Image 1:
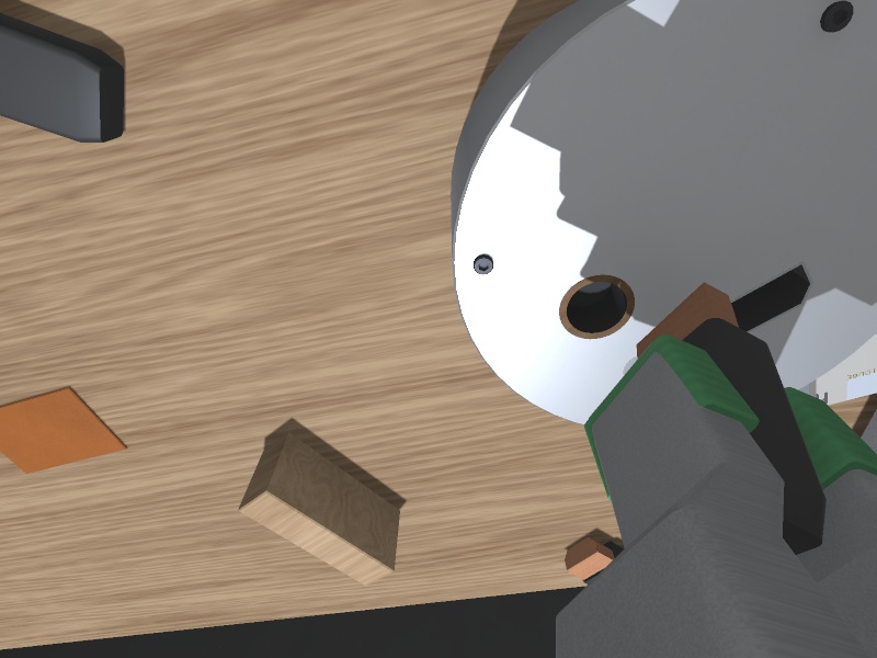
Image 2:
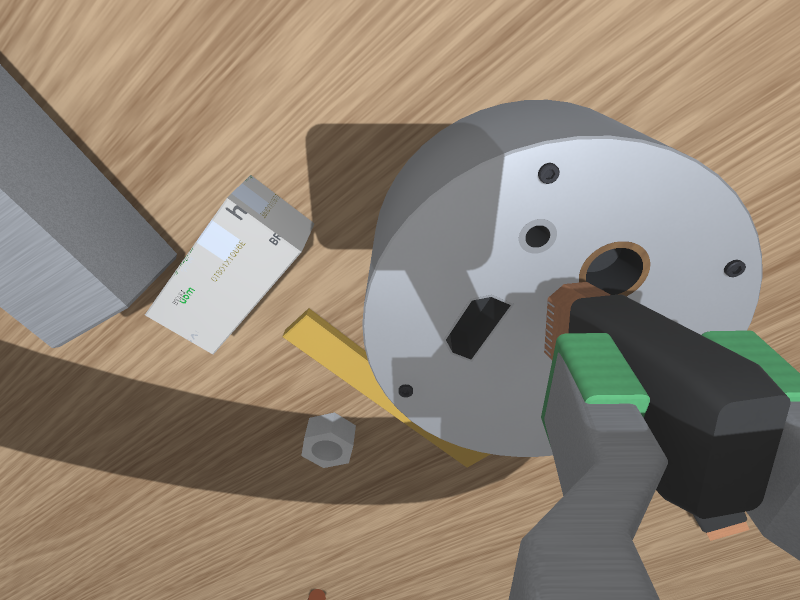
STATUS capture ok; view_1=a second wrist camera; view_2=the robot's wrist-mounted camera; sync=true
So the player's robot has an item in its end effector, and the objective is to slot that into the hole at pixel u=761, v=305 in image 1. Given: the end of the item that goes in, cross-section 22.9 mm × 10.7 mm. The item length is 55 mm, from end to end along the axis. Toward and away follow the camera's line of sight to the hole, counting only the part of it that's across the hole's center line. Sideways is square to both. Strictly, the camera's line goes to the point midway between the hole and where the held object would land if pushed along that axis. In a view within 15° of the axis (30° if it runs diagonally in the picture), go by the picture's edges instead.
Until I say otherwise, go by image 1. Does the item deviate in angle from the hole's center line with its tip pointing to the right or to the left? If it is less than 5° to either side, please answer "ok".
Right
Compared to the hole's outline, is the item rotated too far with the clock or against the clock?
against
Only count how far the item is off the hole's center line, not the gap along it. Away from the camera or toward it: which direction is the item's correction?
Away from the camera.
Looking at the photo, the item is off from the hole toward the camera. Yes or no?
Yes
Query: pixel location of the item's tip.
[686, 324]
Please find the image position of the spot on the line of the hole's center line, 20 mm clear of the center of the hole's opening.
[811, 350]
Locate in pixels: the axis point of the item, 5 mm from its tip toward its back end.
[689, 338]
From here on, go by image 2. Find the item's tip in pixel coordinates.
[564, 323]
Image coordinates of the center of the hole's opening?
[474, 327]
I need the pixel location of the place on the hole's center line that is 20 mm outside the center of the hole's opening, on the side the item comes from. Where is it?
[484, 372]
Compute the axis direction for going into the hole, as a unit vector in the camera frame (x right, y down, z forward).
[0.01, -0.53, 0.85]
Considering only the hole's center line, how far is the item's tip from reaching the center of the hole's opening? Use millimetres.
11.0 mm
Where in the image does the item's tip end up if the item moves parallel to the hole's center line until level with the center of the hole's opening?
[552, 301]
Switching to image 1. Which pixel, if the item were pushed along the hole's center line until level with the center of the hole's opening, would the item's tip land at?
[668, 301]
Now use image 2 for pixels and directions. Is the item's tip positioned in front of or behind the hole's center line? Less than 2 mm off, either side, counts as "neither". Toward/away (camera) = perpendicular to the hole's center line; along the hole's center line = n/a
neither
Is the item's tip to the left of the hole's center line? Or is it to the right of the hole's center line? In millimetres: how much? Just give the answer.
Right, 24.2 mm
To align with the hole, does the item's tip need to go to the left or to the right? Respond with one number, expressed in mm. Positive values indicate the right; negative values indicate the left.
-24.2
